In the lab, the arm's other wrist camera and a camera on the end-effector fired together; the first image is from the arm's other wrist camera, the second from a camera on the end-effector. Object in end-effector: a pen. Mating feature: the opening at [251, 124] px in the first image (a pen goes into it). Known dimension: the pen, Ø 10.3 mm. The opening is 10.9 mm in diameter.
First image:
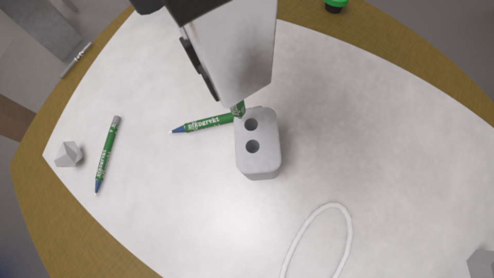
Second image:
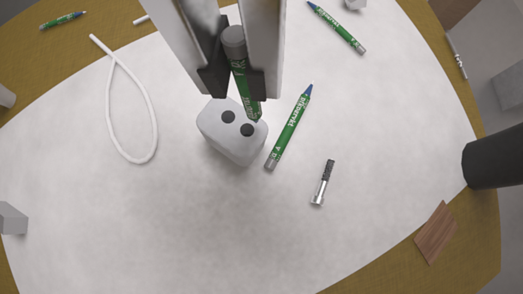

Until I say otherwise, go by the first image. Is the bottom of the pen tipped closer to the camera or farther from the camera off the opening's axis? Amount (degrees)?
farther, 6°
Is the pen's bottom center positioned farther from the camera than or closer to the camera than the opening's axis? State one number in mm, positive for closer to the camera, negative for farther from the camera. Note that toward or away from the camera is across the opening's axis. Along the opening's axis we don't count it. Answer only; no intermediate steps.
-5.3
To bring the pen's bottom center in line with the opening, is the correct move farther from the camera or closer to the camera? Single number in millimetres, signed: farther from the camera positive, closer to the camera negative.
-5.3
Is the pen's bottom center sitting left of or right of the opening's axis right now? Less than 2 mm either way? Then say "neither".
left
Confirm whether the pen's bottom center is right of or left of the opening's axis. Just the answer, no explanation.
left
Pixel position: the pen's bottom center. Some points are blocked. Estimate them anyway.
[240, 119]
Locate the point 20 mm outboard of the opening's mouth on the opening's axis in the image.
[247, 114]
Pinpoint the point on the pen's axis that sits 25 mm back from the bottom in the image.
[237, 108]
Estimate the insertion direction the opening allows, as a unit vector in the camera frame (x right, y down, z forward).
[0.13, 0.29, 0.95]
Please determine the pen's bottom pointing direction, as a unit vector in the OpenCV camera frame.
[0.06, 0.21, 0.98]
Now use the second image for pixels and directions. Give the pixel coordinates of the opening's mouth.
[247, 129]
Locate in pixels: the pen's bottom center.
[256, 123]
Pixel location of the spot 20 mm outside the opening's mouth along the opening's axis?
[247, 121]
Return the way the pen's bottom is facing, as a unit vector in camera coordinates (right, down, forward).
[0.06, 0.21, 0.98]
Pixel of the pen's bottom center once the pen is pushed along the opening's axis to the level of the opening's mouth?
[256, 125]
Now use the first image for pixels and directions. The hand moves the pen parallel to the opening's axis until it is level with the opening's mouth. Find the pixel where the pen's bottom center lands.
[241, 121]
